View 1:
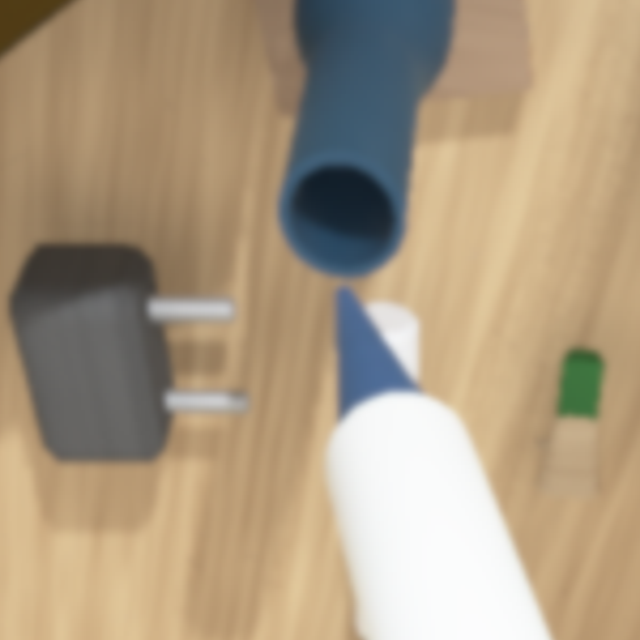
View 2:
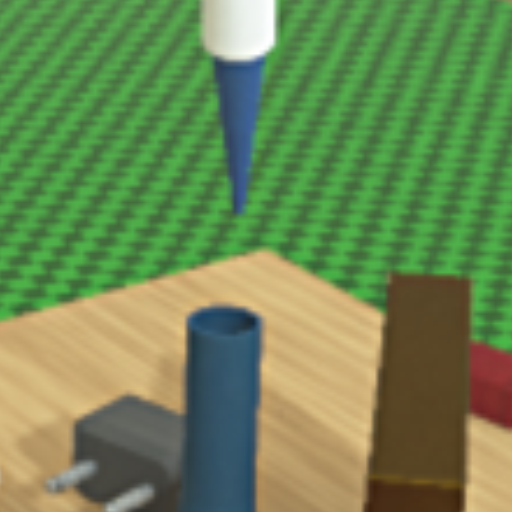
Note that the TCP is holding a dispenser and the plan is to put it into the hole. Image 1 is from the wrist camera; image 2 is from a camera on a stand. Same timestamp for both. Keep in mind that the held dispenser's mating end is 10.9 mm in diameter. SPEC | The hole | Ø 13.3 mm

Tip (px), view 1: [344, 295]
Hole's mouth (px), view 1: [342, 216]
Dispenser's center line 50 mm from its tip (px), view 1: [416, 516]
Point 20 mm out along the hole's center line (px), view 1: [329, 298]
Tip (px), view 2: [238, 210]
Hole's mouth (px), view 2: [225, 321]
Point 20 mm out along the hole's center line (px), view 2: [228, 233]
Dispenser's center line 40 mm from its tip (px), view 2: [238, 40]
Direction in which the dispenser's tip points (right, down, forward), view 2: [0.08, 0.76, 0.65]
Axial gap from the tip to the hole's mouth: 27.1 mm
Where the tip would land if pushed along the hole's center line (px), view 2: [233, 331]
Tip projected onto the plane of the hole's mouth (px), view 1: [361, 182]
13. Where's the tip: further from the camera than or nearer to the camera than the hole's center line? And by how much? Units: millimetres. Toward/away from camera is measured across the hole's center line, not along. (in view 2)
Nearer, 4.6 mm
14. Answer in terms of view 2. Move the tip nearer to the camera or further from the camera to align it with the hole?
Further
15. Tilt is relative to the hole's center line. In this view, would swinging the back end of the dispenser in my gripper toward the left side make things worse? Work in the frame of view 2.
Yes
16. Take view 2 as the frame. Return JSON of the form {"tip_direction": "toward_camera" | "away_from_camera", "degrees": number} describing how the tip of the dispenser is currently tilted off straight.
{"tip_direction": "away_from_camera", "degrees": 13}
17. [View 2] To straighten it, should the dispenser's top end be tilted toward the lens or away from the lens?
Away from the lens, 13 degrees.
